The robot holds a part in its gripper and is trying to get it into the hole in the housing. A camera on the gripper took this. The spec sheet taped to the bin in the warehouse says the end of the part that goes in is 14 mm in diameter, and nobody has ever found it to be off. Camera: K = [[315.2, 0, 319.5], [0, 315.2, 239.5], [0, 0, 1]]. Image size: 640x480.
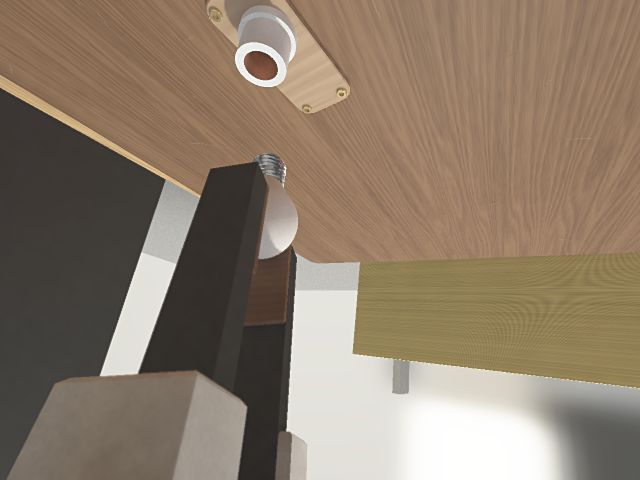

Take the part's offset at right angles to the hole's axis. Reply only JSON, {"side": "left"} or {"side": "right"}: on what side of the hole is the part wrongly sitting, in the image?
{"side": "right"}

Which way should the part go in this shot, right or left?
It should go left.

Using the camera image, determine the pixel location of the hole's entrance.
[260, 66]

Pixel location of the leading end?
[269, 166]

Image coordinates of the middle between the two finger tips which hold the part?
[260, 218]

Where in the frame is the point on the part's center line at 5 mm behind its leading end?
[267, 174]

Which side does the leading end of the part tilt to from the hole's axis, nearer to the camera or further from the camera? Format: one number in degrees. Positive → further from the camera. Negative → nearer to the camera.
20

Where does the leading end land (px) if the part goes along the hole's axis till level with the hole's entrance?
[287, 78]

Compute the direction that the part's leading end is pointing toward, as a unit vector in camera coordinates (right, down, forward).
[0.00, -0.77, 0.63]

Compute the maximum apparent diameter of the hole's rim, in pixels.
37 px

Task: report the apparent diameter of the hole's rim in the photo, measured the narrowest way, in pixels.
27 px

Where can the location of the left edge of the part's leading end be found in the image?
[252, 161]

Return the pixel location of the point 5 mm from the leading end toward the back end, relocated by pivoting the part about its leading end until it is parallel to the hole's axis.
[266, 176]

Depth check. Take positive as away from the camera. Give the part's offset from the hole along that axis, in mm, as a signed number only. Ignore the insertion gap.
+1.3

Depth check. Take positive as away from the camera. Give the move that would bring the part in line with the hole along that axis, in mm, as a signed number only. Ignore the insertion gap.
-1.3

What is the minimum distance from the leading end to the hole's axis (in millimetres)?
12.5 mm
